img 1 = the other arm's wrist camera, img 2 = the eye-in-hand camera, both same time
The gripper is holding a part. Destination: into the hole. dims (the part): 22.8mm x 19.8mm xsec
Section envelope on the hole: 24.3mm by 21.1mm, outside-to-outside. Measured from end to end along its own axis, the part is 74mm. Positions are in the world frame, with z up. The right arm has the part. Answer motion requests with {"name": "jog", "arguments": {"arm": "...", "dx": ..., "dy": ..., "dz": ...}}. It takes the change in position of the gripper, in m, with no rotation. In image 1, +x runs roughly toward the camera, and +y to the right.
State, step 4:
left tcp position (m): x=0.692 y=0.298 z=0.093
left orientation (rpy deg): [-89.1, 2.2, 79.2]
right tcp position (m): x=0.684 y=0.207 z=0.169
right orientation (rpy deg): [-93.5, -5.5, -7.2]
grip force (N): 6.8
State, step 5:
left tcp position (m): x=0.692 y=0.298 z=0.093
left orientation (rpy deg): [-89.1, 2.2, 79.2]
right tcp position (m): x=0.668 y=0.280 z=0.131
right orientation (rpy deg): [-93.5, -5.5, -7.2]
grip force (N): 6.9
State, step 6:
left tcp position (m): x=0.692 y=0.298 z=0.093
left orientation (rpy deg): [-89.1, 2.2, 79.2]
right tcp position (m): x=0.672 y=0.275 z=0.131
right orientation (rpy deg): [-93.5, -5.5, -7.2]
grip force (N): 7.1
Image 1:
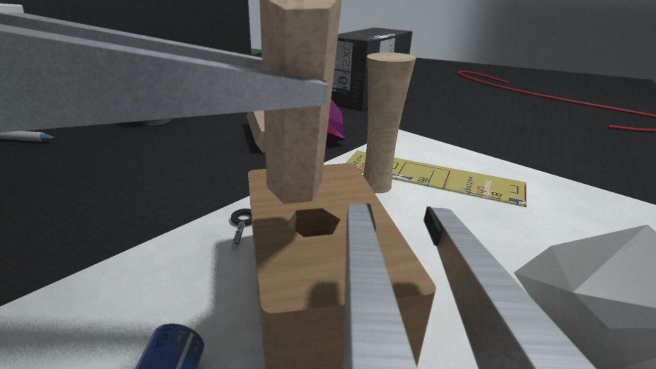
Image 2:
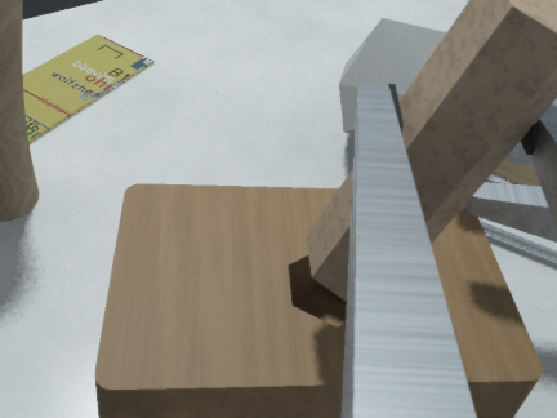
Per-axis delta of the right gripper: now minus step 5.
x=0.004 y=-0.005 z=0.000
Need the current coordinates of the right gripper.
x=0.672 y=0.275 z=0.131
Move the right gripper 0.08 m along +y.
{"name": "jog", "arguments": {"arm": "right", "dx": 0.000, "dy": 0.080, "dz": 0.000}}
